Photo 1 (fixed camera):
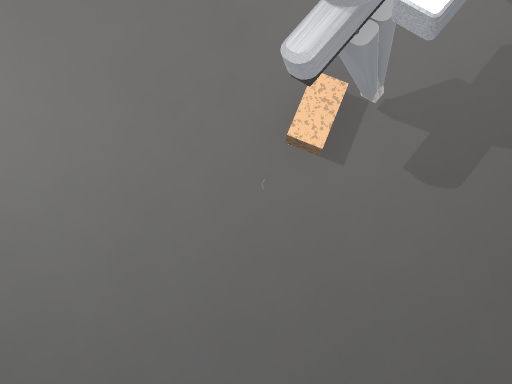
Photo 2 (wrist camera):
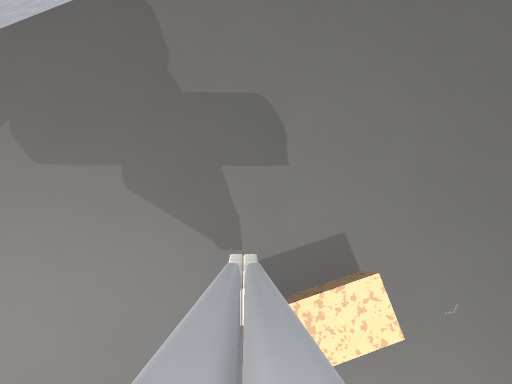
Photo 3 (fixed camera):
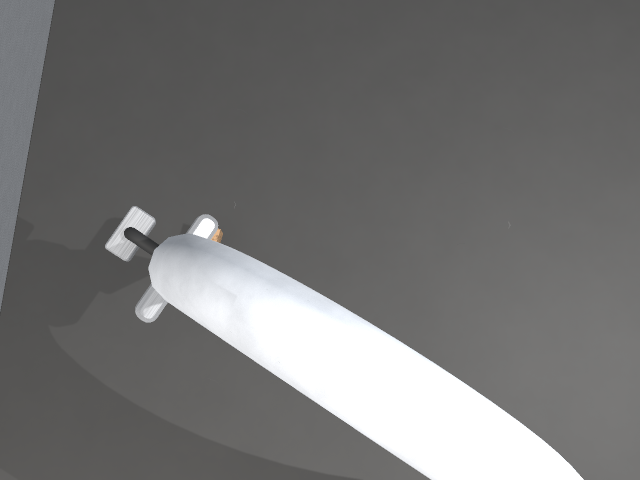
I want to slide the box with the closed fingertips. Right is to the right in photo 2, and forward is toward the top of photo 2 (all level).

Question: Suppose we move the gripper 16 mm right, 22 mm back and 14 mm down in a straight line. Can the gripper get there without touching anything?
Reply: No.
